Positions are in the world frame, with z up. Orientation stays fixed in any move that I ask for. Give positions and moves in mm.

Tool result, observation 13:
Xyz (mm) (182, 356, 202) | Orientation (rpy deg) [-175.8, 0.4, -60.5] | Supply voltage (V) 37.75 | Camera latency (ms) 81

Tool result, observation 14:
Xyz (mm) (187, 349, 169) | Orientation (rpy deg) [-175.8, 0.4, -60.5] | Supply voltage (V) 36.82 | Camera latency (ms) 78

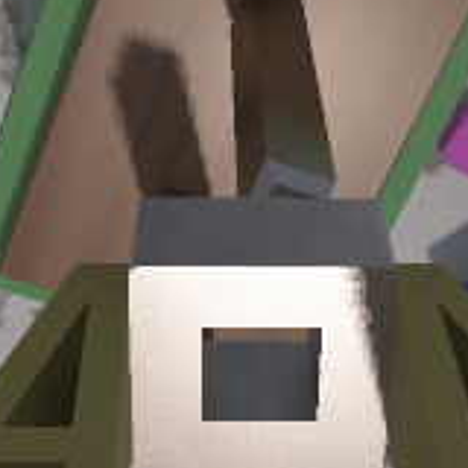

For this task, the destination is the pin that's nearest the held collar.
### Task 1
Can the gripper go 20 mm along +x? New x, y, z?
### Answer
(207, 349, 169)
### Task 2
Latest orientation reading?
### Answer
[-175.8, 0.4, -60.5]
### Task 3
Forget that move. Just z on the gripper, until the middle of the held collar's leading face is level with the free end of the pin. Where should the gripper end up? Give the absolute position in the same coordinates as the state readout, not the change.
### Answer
(187, 349, 153)
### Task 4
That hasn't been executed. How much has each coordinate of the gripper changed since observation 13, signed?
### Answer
(5, -7, -33)
